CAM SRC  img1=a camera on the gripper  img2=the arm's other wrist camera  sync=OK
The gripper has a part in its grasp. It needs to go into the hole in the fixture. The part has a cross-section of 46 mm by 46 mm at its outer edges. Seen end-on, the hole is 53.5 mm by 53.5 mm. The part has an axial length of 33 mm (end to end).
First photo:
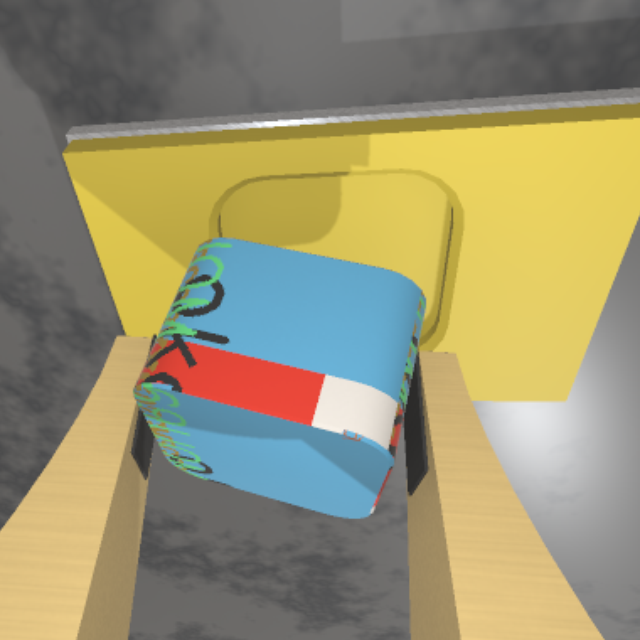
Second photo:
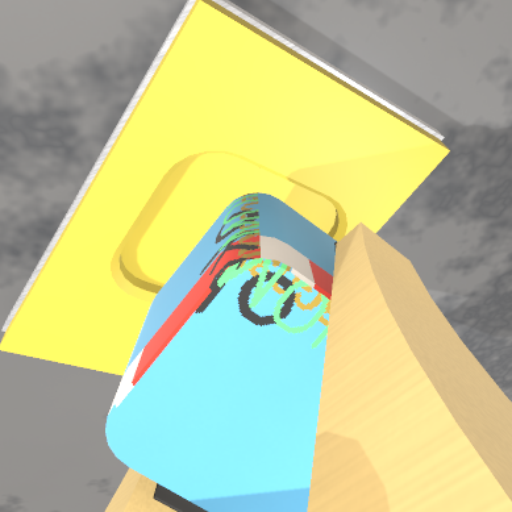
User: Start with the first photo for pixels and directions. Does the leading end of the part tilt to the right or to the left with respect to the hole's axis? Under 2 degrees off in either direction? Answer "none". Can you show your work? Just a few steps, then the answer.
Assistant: Leading end at [305, 321]
30 mm back along its center line: [265, 447]
If it were straight, that would be at [296, 430]
The difference has a component of 32.1 px to the left
At about 5.37 px/mm, that's 32.1 / 5.37 = 6.0 mm
Its back end leans asin(6.0 / 30) = 12° that way, so its leading end points to the right
Answer: right

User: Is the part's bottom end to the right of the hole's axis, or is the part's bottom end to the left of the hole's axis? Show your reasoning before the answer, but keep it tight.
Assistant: Leading end at [305, 321], hole at [333, 283]
Gap along the axis ≈ 20.6 mm
Pushed straight in, it lands at [309, 266]
Its miss has a component of 24.3 px to the left
Scale that way ≈ 4.15 px/mm
Offset = 24.3 / 4.15 = 5.9 mm
Answer: left

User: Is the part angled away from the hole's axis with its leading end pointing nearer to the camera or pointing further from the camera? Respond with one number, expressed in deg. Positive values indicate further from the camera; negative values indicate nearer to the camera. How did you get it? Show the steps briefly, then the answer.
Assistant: If it were straight, the part would be seen about 41° from end-on
It's seen about 57° from end-on
Its back end leans 57 - 41 = 16° further from the camera, so its leading end points nearer to the camera
Answer: -16

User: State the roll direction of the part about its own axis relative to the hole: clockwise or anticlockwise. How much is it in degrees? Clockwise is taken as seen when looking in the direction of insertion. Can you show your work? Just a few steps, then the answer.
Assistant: Across its leading end, its midline runs from [207, 300] to [409, 345]
Matched to the hole, that would run from [209, 306] to [411, 338]
So it's rolled about 6° clockwise
Answer: clockwise, 6 degrees

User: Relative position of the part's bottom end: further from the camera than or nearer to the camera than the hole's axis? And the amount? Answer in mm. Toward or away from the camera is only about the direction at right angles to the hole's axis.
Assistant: nearer, 4.8 mm
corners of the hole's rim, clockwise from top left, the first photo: [208, 187], [462, 174], [434, 361], [239, 361]
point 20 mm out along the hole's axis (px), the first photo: [331, 337]
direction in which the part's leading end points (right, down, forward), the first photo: [0.29, -0.84, 0.45]
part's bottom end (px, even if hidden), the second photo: [266, 301]
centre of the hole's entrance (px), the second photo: [232, 249]
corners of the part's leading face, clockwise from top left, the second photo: [250, 180], [391, 283], [281, 411], [138, 321]
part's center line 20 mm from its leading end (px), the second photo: [270, 359]
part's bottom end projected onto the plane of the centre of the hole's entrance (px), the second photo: [257, 242]

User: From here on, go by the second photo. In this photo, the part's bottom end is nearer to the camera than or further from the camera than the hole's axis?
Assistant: nearer

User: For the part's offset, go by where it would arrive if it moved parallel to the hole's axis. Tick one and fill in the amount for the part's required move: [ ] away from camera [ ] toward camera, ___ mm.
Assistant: Away from camera, 1.3 mm
